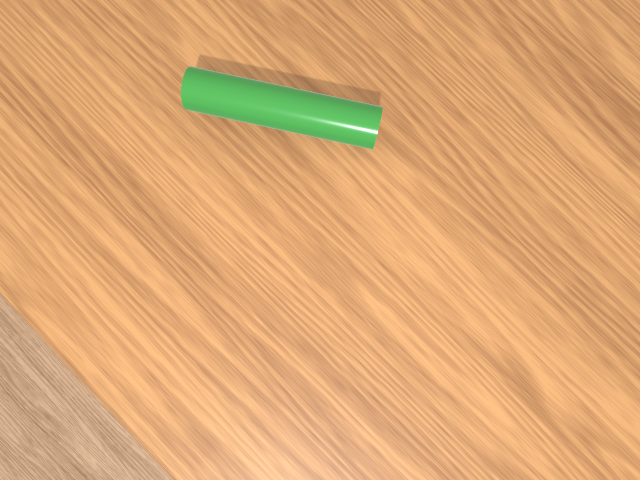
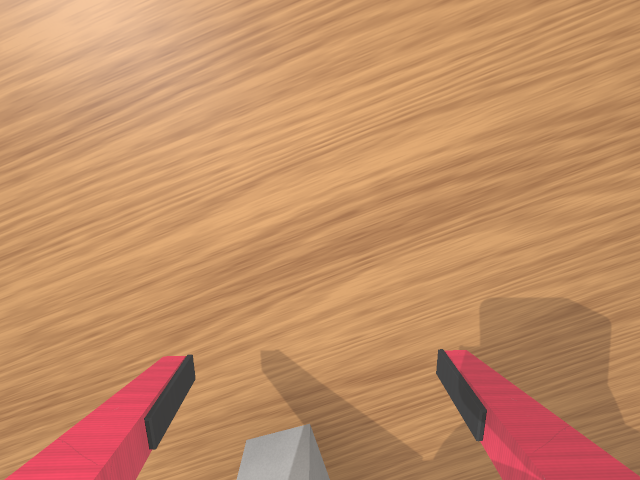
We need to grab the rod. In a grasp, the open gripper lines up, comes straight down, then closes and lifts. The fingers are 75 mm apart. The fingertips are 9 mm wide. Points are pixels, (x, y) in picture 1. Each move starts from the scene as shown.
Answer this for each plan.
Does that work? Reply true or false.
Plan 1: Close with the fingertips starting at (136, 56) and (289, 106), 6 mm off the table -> false
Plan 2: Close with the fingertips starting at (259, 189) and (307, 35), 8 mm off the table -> true
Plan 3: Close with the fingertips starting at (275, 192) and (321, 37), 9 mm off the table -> true
